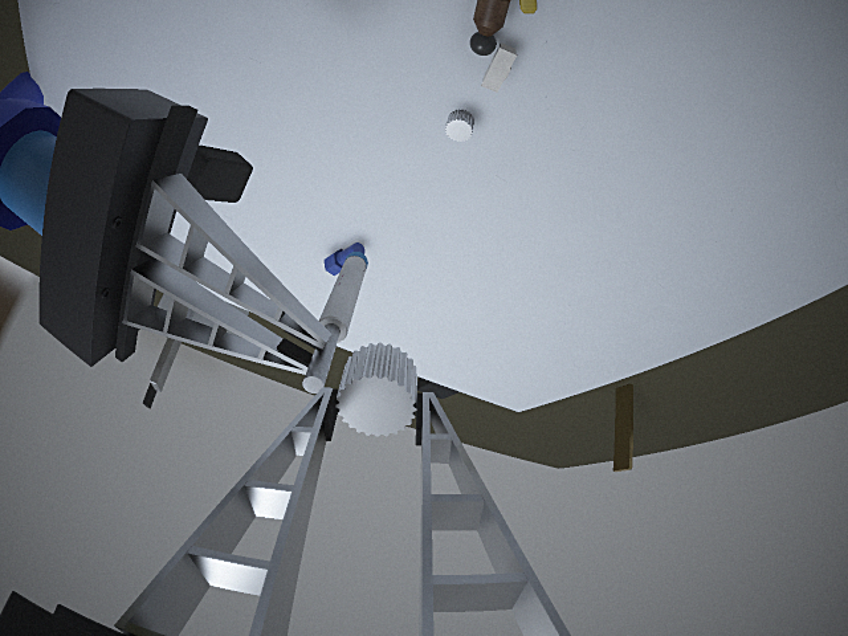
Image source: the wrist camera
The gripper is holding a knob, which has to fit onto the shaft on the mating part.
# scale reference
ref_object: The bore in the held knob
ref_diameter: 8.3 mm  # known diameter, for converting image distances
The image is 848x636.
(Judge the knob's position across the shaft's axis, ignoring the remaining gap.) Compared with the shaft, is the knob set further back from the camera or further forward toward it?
Further forward
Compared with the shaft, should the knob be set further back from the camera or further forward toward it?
Further back
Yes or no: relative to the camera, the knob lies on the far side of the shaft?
No
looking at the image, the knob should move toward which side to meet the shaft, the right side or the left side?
the left side
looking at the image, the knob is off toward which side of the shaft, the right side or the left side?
the right side
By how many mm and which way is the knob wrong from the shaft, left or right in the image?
22.8 mm right
